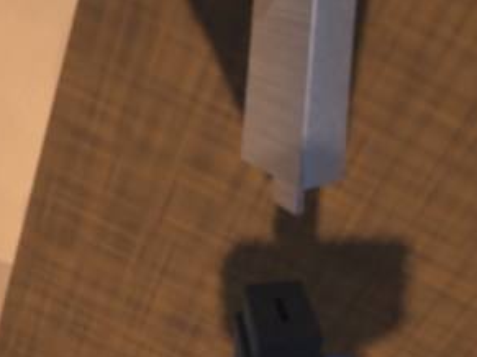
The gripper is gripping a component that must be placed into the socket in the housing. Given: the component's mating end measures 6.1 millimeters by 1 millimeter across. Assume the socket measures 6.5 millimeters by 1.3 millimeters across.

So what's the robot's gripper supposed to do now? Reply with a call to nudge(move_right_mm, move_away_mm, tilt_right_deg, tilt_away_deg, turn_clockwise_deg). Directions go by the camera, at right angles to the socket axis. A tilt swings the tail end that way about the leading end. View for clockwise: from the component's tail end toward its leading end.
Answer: nudge(0.8, 1.6, 1, -5, 23)
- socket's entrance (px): (282, 309)
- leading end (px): (286, 206)
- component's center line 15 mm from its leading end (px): (296, 79)
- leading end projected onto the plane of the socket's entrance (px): (276, 315)
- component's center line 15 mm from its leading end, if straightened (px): (298, 82)
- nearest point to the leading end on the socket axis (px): (293, 200)
